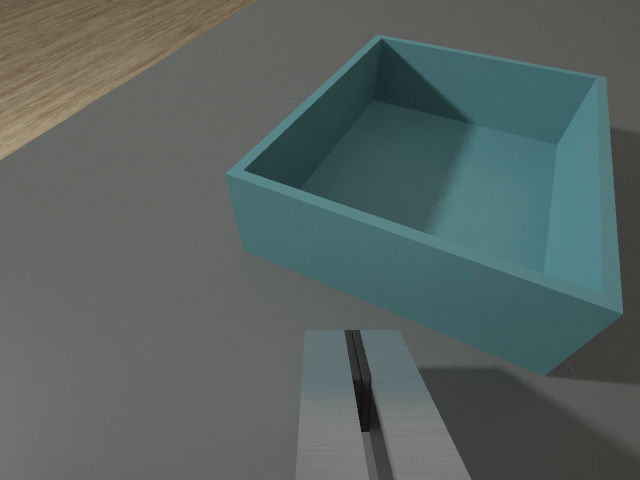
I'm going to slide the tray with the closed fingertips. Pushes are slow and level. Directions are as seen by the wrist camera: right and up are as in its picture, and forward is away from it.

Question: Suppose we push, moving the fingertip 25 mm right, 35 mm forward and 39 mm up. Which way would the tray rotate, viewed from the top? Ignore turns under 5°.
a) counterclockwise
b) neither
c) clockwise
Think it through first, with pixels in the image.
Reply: The push goes from (351, 352) to (408, 220).
In the image, it goes mostly up.
The center of mass is at (433, 169).
The push's line passes through the center of mass.
Pushing up, through the center of mass, slides it with almost no turn.
Answer: b
